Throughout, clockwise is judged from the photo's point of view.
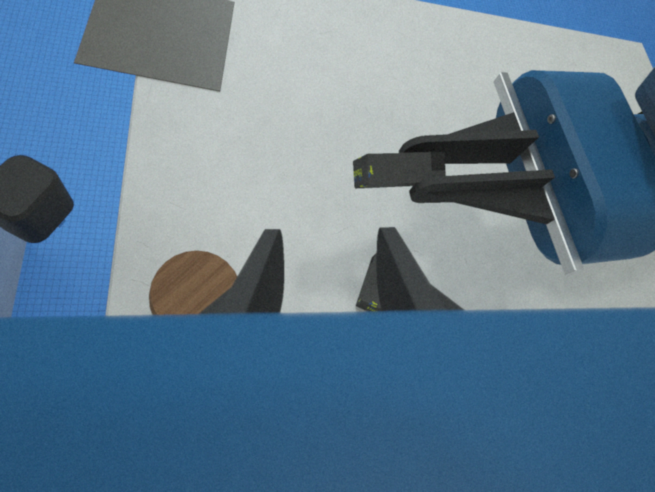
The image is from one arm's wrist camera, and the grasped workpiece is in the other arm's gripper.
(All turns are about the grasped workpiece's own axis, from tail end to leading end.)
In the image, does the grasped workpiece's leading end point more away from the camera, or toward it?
Toward
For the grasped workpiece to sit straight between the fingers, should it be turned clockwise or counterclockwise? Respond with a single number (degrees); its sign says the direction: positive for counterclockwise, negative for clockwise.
23
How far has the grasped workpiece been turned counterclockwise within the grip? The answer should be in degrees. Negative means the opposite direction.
-23
